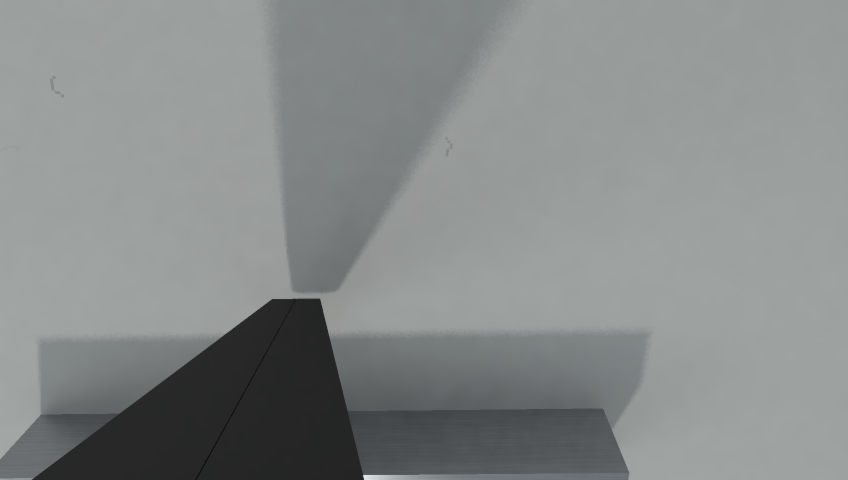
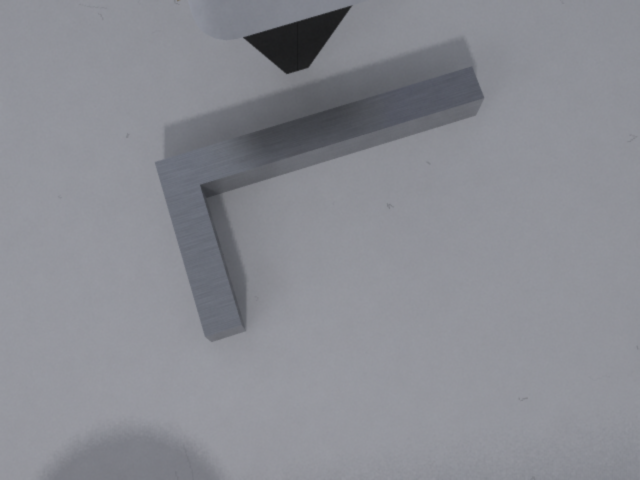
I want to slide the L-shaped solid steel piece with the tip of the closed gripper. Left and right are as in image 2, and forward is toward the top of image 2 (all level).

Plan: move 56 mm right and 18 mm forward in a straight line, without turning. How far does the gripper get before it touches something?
All the way
